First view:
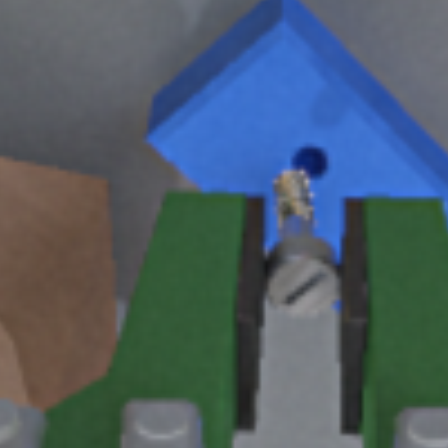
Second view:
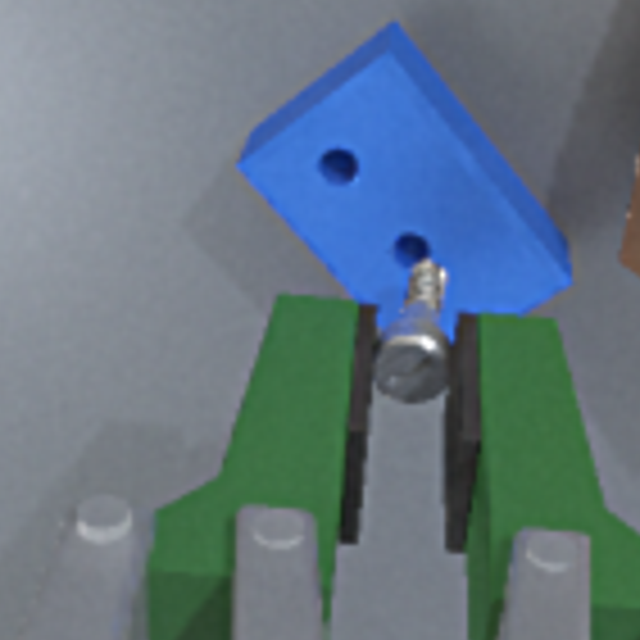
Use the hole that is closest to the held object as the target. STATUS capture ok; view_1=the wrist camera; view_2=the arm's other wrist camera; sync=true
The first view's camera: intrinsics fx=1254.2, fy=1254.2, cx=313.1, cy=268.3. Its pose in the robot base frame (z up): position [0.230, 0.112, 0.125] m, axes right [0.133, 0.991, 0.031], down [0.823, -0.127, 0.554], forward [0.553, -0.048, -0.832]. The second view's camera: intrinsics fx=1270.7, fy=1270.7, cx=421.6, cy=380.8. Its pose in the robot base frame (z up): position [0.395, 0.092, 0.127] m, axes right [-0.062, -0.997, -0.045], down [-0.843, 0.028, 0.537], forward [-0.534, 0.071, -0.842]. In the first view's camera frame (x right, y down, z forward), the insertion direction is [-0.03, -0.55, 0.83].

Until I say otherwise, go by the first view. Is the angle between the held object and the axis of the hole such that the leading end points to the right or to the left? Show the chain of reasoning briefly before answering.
Leading end at (291, 184)
20 mm back along its center line: (301, 266)
If it were straight, that would be at (294, 265)
The difference has a component of 7.3 px to the right
At about 8.05 px/mm, that's 7.3 / 8.05 = 0.9 mm
Its back end leans asin(0.9 / 20) = 3° that way, so its leading end points to the left
Answer: left
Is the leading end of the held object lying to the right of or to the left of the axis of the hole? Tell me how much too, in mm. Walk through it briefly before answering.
Leading end at (291, 184), hole at (310, 163)
Gap along the axis ≈ 6.4 mm
Pushed straight in, it lands at (290, 162)
Its miss has a component of 19.2 px to the left
Scale that way ≈ 7.06 px/mm
Offset = 19.2 / 7.06 = 2.7 mm
Answer: 2.7 mm left
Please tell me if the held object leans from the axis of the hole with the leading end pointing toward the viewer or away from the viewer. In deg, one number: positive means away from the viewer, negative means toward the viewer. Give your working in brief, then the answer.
Leading end at (291, 184)
20 mm back along its center line: (301, 266)
If it were straight, that would be at (294, 265)
The difference has a component of 1.6 px away from the viewer
At about 6.71 px/mm, that's 1.6 / 6.71 = 0.2 mm
Its back end leans asin(0.2 / 20) = 1° that way, so its leading end points toward the viewer
Answer: -1
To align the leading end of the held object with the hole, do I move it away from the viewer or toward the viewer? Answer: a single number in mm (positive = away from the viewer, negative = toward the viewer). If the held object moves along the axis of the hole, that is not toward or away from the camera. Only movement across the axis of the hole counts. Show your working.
The first view: leading end at (291, 184), hole at (310, 163)
The second view: leading end at (428, 277), hole at (410, 252)
Let g be the gap along the axis, d the offset away from the first view's camera, and s the offset to the right in the first view
s ≈ -2.7 mm
In the first view it looks 2.8 mm out along the axis: 0.48 g + 0.88 d + 0.01 s = 2.8
In the second view it looks 3.0 mm out along the axis: 0.45 g - 0.89 d + 0.06 s = 3.0
Solving: g = 6.4 mm, d = -0.3 mm
Answer: 0.3
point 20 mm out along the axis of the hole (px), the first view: (314, 238)
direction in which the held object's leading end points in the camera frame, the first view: [-0.08, -0.56, 0.82]
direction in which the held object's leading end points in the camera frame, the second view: [0.09, -0.52, 0.85]
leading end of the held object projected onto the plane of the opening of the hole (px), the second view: (430, 255)
